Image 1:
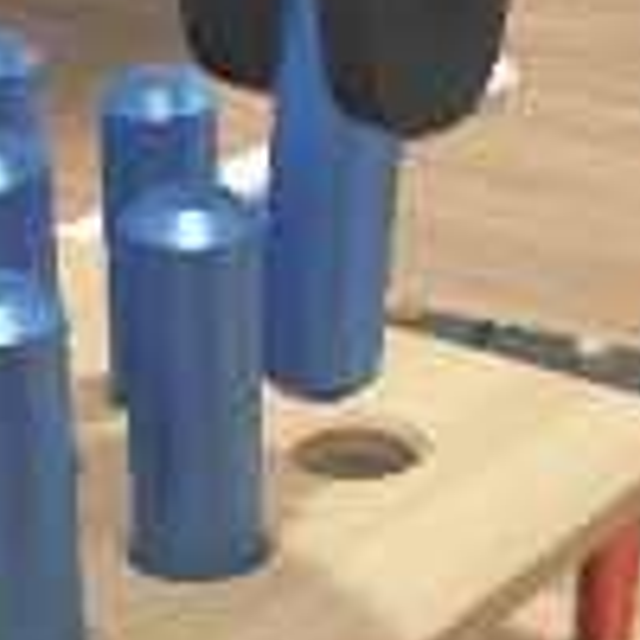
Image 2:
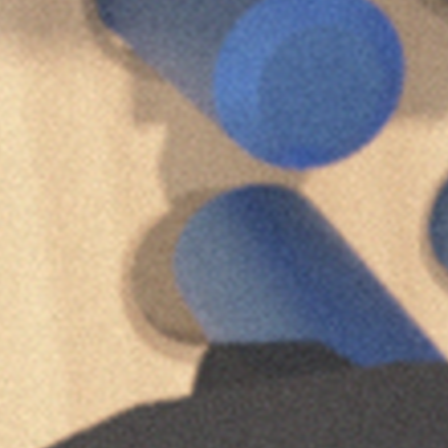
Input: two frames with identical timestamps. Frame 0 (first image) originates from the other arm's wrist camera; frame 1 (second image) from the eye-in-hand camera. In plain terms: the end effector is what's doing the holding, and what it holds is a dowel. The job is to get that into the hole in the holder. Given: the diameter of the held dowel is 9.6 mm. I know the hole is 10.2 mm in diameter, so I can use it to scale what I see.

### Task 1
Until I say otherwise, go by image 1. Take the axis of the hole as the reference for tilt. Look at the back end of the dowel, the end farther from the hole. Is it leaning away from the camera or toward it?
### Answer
Away
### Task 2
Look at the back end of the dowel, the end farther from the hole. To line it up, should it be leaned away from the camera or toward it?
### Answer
Toward it
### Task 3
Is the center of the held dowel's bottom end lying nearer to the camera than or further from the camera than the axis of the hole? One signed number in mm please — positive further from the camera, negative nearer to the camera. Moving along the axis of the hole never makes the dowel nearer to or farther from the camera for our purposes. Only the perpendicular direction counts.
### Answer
-3.1
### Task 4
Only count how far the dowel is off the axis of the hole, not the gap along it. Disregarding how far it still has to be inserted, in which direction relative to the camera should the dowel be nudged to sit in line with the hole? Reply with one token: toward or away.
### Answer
away
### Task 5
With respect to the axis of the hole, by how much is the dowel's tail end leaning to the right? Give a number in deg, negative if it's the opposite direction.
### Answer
4
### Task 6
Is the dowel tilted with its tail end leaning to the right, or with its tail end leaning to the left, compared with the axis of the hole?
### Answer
Right
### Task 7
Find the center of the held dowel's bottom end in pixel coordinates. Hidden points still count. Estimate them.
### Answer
[315, 388]
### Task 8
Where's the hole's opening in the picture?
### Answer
[352, 444]
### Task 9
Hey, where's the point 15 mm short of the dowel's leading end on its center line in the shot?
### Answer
[331, 194]
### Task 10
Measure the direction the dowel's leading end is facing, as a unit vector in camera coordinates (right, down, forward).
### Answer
[-0.03, 0.91, 0.42]
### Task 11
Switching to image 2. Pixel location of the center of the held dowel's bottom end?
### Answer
[244, 244]
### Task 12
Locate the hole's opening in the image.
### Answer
[214, 277]
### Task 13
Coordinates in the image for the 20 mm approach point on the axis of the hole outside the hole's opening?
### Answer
[316, 396]
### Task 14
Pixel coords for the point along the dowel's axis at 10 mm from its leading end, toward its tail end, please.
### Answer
[299, 318]
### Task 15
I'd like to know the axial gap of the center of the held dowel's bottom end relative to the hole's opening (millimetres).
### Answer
6.3 mm
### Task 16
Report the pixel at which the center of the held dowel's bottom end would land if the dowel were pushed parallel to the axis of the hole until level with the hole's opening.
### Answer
[215, 214]
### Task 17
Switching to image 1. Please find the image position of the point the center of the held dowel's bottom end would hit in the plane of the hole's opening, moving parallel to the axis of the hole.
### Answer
[315, 462]
